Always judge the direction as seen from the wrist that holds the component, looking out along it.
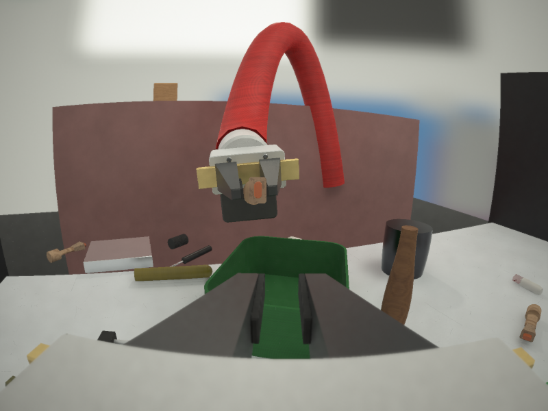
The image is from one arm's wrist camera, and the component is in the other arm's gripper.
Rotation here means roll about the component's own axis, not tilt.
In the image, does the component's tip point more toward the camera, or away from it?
toward
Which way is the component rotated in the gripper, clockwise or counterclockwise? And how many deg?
6 degrees counterclockwise
